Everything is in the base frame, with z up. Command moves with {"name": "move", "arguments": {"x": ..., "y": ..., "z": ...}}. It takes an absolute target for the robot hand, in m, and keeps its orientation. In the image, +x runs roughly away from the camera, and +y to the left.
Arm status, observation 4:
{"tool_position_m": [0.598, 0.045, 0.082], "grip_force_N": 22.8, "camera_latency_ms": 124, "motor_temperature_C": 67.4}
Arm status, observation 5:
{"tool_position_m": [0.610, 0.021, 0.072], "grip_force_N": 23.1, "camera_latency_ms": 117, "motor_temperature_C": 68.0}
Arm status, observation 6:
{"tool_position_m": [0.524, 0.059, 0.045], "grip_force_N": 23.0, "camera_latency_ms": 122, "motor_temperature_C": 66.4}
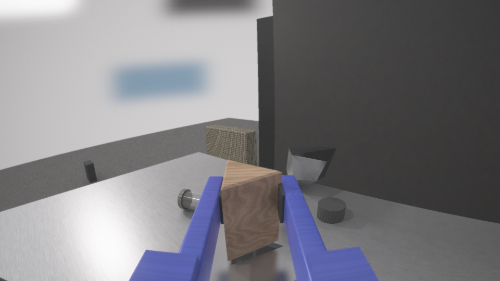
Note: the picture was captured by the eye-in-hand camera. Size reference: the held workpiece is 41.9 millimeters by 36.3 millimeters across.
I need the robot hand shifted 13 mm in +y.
{"name": "move", "arguments": {"x": 0.524, "y": 0.072, "z": 0.045}}

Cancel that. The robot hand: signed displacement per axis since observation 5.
[-0.086, 0.038, -0.027]
